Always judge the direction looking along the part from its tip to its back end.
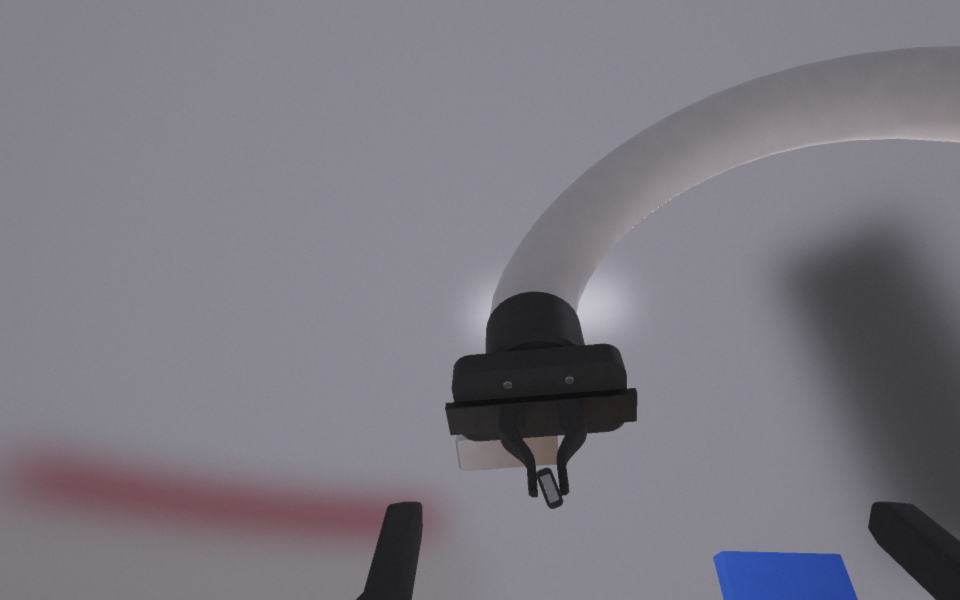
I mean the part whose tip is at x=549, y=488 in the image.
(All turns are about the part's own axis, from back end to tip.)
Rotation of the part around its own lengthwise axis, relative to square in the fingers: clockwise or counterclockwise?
counterclockwise

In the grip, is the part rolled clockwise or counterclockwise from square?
counterclockwise
